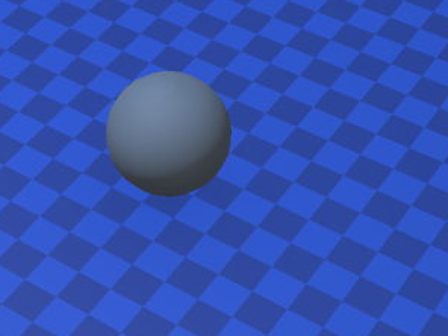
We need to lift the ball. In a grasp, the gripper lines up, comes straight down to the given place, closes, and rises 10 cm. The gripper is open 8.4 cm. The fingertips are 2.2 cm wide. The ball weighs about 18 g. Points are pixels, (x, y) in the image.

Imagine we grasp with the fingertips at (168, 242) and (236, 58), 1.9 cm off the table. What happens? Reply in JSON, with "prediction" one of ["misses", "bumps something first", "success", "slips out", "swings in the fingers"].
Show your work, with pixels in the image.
Way in: clear.
The fingers overlap it by 1.9 cm from their tips.
Width at the pads: 3.7 cm
Once gripped, the pads press on it about 10° from head-on.
Weight: about 18 g
Center of mass: (168, 133), 1.0 cm horizontally from the middle of where it's gripped
The pads can hold that.
Answer: {"prediction": "success"}
